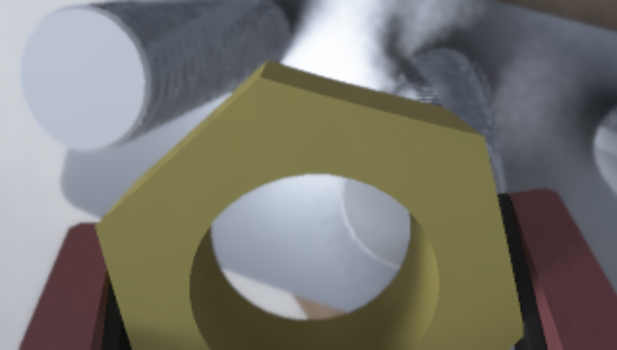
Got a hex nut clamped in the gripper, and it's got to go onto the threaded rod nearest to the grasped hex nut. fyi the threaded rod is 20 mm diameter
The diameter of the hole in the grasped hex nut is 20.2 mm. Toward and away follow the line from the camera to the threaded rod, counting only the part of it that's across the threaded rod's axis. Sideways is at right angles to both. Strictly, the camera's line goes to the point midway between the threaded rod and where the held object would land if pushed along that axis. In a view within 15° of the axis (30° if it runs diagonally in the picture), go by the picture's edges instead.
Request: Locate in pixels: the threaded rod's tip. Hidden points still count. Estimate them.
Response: (421, 197)
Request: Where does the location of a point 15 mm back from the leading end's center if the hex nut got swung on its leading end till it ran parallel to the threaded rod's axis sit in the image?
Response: (275, 286)
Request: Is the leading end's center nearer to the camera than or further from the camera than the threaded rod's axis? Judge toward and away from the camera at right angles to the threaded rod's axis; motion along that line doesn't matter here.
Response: further
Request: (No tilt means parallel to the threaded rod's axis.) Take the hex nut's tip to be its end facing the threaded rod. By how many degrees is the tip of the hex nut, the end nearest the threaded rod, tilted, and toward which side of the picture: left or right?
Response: 10.9° to the left
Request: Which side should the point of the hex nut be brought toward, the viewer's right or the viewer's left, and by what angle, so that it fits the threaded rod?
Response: The viewer's right, 10.9°
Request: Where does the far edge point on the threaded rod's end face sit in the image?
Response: (392, 263)
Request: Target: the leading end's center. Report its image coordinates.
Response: (311, 231)
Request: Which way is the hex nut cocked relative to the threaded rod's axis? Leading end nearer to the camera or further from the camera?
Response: further
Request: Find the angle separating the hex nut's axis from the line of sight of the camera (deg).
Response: 17.5°
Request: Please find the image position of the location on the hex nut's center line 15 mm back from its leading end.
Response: (314, 283)
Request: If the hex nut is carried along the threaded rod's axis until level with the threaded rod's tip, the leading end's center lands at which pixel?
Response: (331, 198)
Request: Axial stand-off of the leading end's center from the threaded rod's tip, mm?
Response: 12.1 mm
